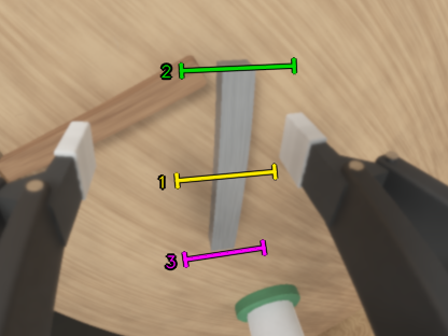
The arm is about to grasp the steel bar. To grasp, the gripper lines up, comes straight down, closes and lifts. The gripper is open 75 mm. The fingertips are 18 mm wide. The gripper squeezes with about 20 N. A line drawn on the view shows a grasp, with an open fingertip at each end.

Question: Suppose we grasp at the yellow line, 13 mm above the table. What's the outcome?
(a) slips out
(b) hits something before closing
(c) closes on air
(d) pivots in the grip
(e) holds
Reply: e
